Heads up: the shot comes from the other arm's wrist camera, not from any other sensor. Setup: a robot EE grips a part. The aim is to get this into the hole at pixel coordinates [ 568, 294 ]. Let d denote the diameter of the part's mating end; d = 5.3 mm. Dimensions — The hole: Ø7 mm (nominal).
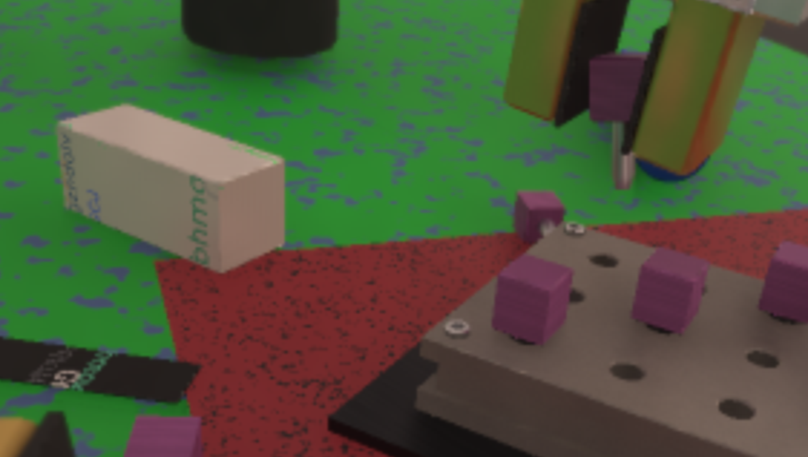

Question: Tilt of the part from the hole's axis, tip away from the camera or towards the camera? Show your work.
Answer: If it were straight, the part would be seen about 69° from end-on
It's seen about 78° from end-on
Its top leans 78 - 69 = 9° away from the camera, so its tip points towards the camera
Final answer: Towards

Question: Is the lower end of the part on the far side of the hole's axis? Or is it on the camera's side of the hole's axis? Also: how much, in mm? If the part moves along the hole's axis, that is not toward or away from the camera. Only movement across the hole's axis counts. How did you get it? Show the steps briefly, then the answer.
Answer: Tip at (622, 188), hole at (568, 294)
Gap along the axis ≈ 24.6 mm
Pushed straight in, it lands at (605, 283)
Its miss has a component of 16.7 px away from the camera
Scale that way ≈ 1.93 px/mm
Offset = 16.7 / 1.93 = 8.7 mm
Final answer: Far side, 8.7 mm

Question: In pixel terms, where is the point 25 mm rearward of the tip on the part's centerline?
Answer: (624, 75)

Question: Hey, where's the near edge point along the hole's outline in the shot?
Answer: (567, 301)

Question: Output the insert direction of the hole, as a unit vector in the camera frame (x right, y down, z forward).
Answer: [-0.10, 0.86, 0.49]

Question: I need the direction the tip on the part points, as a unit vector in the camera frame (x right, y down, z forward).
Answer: [0.03, 0.94, 0.33]

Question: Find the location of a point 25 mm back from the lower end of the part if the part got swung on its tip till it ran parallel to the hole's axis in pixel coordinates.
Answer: (642, 79)
